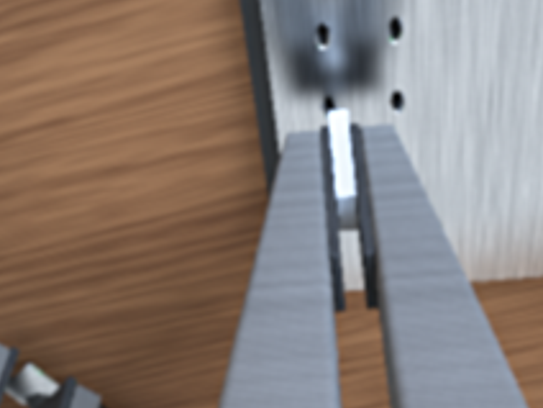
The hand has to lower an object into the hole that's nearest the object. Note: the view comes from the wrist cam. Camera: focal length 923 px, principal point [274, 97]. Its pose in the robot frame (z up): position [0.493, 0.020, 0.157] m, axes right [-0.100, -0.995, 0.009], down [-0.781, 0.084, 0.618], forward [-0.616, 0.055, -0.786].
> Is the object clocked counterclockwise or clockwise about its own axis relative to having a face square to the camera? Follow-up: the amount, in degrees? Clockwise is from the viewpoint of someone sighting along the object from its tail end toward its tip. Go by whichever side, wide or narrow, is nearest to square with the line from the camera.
Unclear from this view: somewhere between 12.0° clockwise and 20.0° counterclockwise. I'd look again from closer, or from another side.
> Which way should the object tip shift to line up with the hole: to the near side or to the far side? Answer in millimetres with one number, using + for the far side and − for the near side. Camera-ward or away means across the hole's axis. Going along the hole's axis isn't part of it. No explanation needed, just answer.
0.2
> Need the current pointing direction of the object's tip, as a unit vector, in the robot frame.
[0.00, 0.00, -1.00]
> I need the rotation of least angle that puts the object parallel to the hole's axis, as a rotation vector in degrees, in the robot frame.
[0, 0, 0]
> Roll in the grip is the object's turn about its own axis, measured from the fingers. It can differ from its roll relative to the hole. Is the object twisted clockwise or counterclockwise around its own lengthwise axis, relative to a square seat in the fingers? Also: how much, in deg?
Unclear from this view: somewhere between 14.0° clockwise and 19.0° counterclockwise. A closer look or another angle would help.
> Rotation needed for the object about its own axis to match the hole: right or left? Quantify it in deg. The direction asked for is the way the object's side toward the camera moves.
Can't tell exactly from this view: probably between 27.0° left and 5.0° right. A closer look or another angle would help.
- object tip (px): [337, 113]
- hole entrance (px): [329, 107]
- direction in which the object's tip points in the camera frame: [-0.01, -0.62, 0.79]
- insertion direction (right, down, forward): [-0.01, -0.62, 0.79]
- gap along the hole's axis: 2.3 mm
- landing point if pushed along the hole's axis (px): [336, 106]
